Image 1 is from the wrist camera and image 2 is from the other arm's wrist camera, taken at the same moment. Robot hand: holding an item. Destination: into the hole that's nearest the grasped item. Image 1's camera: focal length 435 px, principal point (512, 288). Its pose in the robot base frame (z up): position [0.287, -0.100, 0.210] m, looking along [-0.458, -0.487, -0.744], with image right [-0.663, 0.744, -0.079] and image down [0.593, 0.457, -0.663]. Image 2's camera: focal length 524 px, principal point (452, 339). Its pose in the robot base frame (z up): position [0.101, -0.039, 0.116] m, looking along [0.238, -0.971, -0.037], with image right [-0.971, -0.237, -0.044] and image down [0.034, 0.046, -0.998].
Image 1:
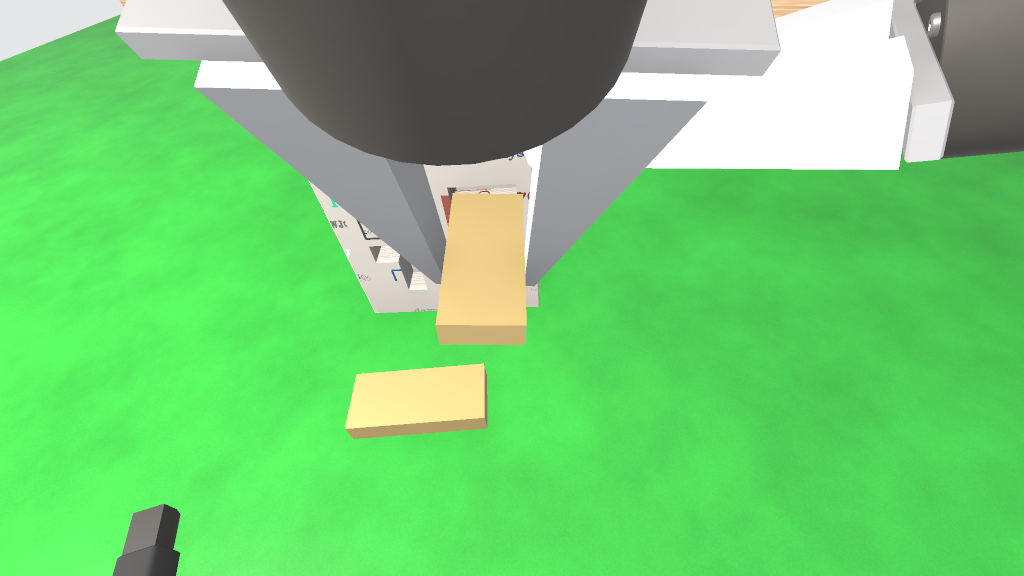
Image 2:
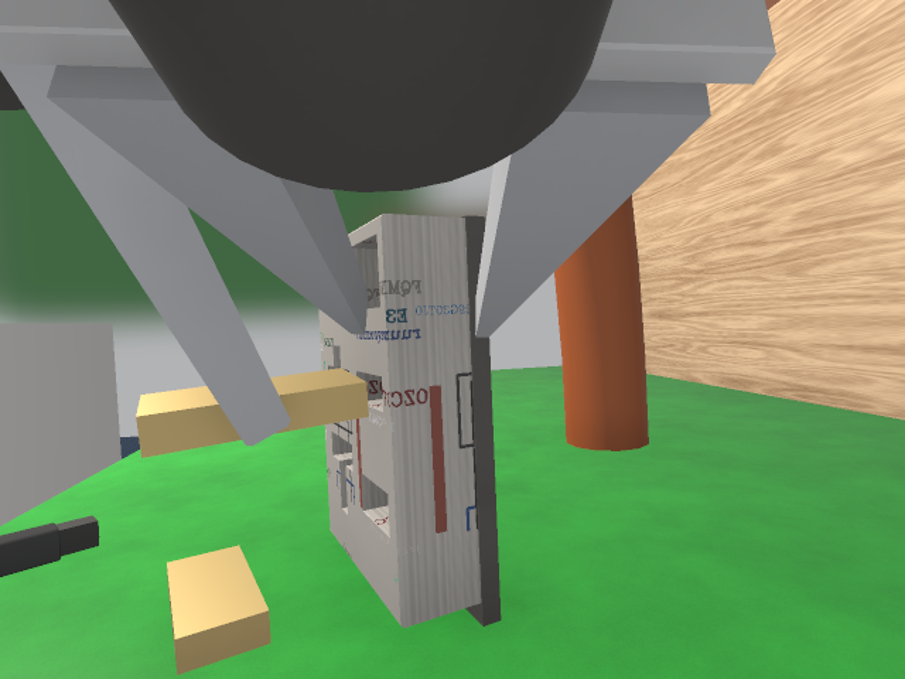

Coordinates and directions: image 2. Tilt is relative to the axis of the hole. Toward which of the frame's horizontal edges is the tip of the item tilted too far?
Toward the top edge
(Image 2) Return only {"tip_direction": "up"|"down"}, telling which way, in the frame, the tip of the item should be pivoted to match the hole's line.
{"tip_direction": "down"}
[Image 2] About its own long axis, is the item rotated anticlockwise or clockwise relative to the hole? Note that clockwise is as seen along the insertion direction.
Clockwise
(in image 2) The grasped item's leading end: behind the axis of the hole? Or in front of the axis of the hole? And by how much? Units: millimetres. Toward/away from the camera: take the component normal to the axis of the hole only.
In front, 2.8 mm
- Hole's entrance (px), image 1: (483, 197)
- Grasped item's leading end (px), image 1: (488, 204)
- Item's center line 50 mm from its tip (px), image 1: (483, 292)
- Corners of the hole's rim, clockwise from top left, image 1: (447, 187), (515, 183), (517, 206), (452, 210)
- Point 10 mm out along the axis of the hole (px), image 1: (481, 211)
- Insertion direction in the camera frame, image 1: [0.01, -0.75, 0.66]
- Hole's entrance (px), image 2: (368, 390)
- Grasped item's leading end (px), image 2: (354, 390)
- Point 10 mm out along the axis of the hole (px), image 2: (343, 392)
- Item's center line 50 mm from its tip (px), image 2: (207, 413)
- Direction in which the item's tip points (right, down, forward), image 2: [0.88, -0.11, 0.46]
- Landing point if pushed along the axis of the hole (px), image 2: (371, 389)
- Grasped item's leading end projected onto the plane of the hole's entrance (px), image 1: (488, 195)
